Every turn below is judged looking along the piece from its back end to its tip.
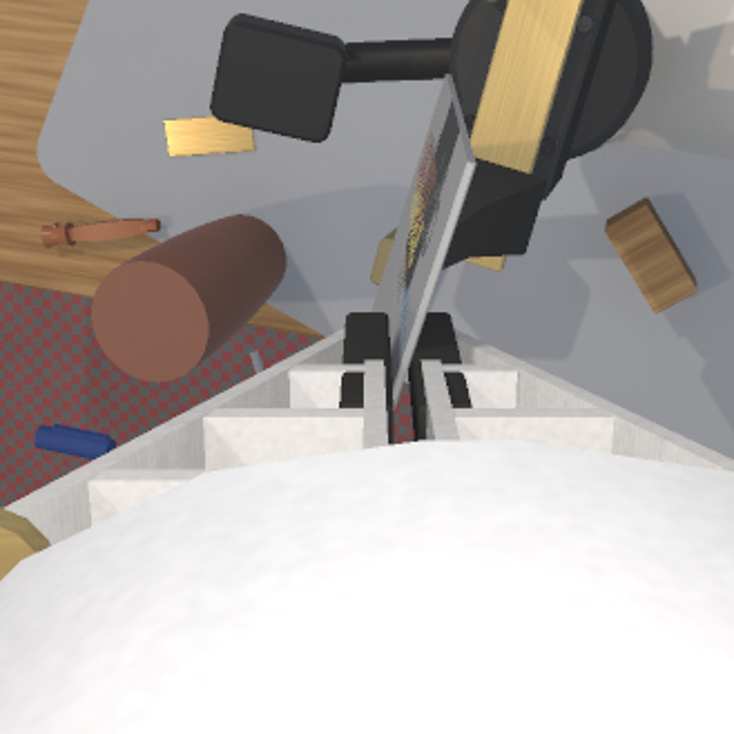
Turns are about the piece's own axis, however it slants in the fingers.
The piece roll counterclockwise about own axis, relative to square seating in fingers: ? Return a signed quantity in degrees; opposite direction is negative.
-17
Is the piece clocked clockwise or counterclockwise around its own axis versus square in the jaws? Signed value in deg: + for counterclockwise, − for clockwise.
-17
